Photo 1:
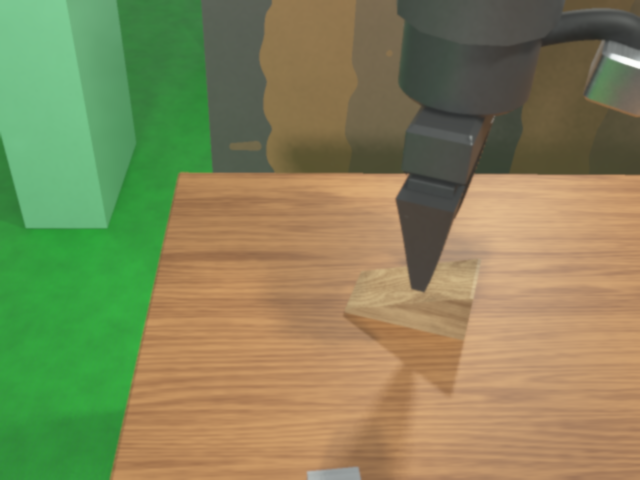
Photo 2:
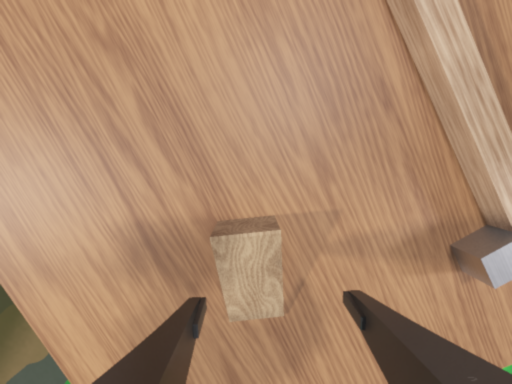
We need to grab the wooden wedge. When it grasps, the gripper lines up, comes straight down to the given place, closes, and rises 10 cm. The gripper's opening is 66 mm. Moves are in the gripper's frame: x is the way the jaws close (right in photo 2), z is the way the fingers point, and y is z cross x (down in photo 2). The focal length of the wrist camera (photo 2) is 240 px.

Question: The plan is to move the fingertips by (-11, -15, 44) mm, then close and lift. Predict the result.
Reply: It's held firmly, and lifts cleanly.

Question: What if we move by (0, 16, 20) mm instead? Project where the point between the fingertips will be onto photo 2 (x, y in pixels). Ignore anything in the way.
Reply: (271, 304)
